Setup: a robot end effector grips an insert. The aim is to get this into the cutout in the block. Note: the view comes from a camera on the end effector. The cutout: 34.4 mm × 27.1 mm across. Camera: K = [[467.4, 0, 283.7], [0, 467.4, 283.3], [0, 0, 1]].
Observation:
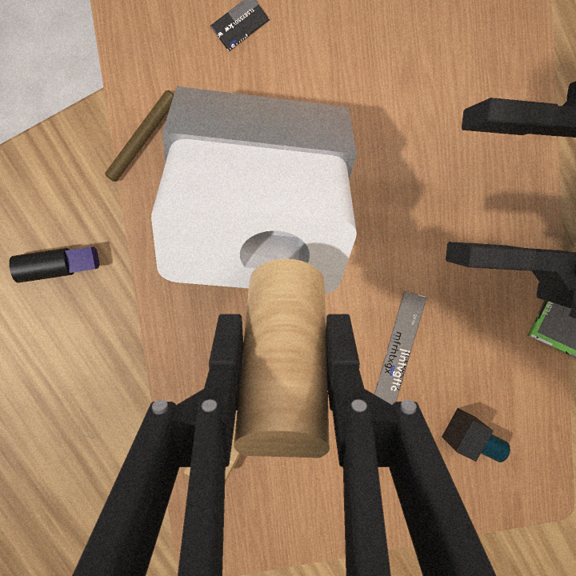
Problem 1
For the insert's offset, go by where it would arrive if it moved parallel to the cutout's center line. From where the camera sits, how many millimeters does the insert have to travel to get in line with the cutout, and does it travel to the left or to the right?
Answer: 6 mm, to the left
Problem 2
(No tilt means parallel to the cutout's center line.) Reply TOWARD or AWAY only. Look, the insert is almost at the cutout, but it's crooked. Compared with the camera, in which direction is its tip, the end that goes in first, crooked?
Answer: TOWARD
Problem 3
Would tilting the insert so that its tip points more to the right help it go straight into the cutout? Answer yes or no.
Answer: no
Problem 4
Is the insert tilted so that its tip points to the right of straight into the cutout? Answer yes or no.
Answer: yes
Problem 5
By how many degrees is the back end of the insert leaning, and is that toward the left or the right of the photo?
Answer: 2°, toward the left.
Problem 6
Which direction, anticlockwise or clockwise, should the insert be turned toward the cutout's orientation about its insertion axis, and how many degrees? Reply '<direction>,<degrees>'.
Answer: clockwise,7
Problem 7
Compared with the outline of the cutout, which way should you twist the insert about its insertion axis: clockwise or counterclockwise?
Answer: Twist it clockwise.
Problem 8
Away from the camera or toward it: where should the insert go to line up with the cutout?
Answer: Away from it
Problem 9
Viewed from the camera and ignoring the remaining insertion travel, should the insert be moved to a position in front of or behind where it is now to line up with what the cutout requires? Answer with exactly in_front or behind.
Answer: behind
